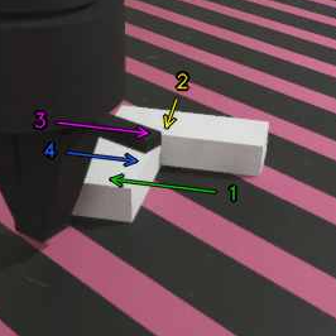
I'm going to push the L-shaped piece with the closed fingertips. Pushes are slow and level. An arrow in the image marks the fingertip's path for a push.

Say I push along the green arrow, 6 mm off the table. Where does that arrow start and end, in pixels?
From [215, 192] to [111, 179]

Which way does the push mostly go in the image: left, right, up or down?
left

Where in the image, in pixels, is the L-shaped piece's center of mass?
[162, 151]

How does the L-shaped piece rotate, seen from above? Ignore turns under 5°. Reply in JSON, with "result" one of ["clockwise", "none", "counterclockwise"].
{"result": "clockwise"}
